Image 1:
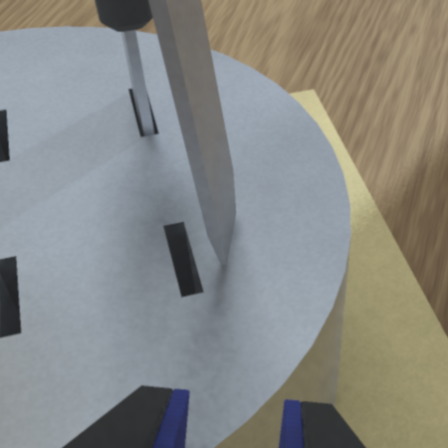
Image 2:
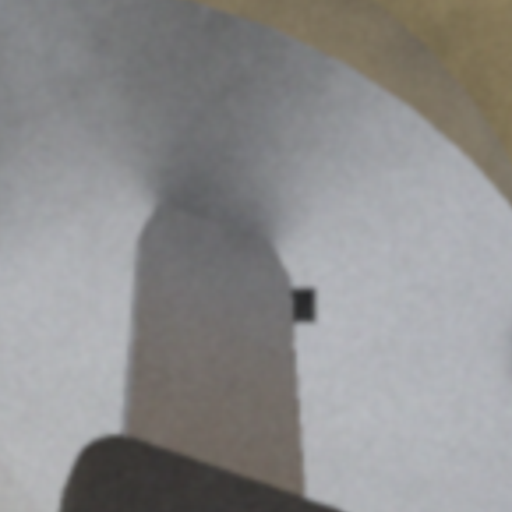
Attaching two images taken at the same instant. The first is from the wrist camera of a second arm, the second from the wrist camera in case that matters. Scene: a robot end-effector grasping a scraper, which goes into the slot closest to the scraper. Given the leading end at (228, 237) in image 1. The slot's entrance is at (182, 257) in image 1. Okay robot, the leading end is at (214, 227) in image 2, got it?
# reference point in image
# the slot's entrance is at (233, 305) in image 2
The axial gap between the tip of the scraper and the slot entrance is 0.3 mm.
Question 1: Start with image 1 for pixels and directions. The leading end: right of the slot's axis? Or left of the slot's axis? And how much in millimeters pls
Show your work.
Leading end at (228, 237), slot at (182, 257)
Gap along the axis ≈ 0.3 mm
Pushed straight in, it lands at (228, 239)
Its miss has a component of 48.3 px right
Scale that way ≈ 6.32 px/mm
Offset = 48.3 / 6.32 = 7.6 mm
So: 7.6 mm right

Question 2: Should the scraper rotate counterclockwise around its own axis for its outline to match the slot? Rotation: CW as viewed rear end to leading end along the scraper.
Yes

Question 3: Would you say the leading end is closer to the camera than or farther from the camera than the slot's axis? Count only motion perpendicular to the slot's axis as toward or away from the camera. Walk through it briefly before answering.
Image 1: leading end at (228, 237), slot at (182, 257)
Image 2: leading end at (214, 227), slot at (233, 305)
Let g be the gap along the axis, d the offset away from image 1's camera, and s the offset to the right in image 1
s ≈ 7.6 mm
In image 1 it looks 1.9 mm out along the axis: 0.68 g + 0.73 d - 0.04 s = 1.9
In image 2 it looks -1.6 mm across the axis (right is positive): -0.99 d + 0.15 s = -1.6
Solving: g = 0.3 mm, d = 2.8 mm
So: Farther

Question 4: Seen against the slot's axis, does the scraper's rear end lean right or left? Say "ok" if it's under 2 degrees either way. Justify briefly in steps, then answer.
Leading end at (228, 237)
30 mm back along its center line: (194, 79)
If it were straight, that would be at (213, 76)
The difference has a component of 18.8 px left
At about 7.81 px/mm, that's 18.8 / 7.81 = 2.4 mm
Its rear end leans asin(2.4 / 30) = 5° that way, so its leading end points right
So: Left

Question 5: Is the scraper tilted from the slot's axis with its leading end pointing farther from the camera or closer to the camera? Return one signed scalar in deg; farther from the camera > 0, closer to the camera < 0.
0
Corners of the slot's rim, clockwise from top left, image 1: (163, 225), (183, 221), (203, 292), (181, 297)
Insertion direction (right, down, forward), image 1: [0.00, 0.65, 0.76]
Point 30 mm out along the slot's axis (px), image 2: (236, 426)
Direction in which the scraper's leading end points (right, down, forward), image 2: [0.00, -0.40, 0.92]
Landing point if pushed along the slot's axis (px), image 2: (214, 226)
